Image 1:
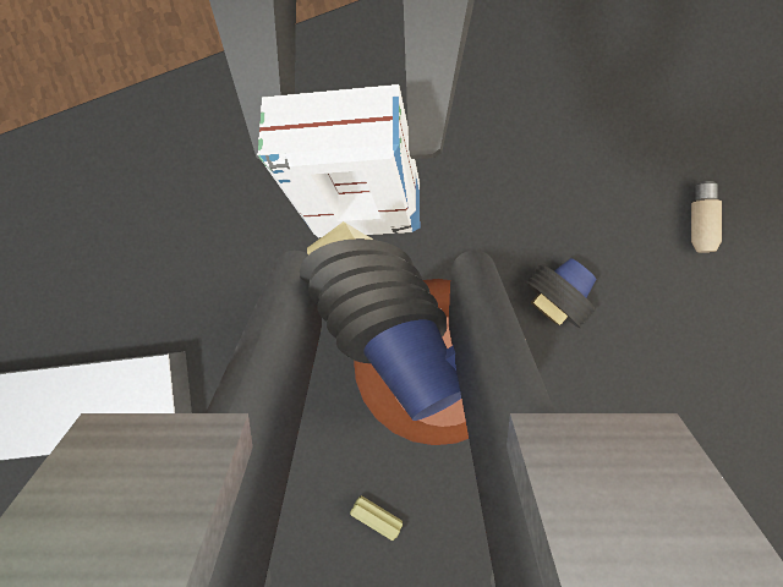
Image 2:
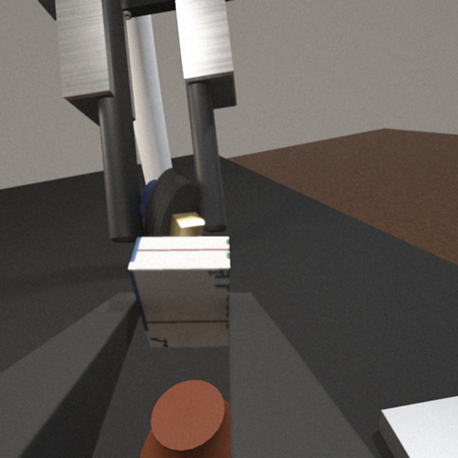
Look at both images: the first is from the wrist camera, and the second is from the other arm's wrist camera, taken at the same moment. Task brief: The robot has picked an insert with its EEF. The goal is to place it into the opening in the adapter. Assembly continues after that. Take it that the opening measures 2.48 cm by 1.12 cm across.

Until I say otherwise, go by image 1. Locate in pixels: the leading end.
(347, 246)
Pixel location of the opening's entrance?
(348, 198)
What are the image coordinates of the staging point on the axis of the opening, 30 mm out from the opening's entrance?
(345, 323)
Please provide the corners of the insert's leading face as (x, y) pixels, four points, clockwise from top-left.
(307, 248), (343, 221), (382, 245), (350, 267)
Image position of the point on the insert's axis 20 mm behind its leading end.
(390, 319)
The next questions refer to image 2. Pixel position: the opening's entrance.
(186, 271)
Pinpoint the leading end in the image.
(188, 249)
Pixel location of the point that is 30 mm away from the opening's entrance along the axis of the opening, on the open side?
(191, 221)
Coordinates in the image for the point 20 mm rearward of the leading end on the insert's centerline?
(169, 223)
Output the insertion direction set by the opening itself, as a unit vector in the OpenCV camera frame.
[0.02, 0.63, -0.78]
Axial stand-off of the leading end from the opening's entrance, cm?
1.2 cm
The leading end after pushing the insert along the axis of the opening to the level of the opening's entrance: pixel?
(186, 271)
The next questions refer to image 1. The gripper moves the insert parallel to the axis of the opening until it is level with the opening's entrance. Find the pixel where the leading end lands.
(348, 198)
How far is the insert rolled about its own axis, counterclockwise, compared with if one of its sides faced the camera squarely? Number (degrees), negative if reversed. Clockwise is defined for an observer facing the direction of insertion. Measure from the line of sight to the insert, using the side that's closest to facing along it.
14
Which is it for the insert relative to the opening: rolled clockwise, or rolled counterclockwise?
Counterclockwise
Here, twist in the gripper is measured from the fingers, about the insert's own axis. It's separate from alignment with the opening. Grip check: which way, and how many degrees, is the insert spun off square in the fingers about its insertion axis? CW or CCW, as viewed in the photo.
CCW 23°
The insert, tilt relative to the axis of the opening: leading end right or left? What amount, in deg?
29 deg left
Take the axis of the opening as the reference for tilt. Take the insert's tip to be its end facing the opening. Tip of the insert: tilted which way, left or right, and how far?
29° to the left
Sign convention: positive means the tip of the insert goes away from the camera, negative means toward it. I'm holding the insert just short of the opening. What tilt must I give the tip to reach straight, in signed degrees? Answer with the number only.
-6
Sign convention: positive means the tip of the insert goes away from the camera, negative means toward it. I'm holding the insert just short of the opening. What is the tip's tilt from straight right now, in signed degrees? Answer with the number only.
6
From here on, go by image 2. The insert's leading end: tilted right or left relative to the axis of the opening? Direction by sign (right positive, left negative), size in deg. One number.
29
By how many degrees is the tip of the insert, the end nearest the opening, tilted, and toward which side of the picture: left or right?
29° to the right
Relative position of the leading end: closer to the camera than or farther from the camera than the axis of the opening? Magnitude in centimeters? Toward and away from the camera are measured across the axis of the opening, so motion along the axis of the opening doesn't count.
0.0 cm
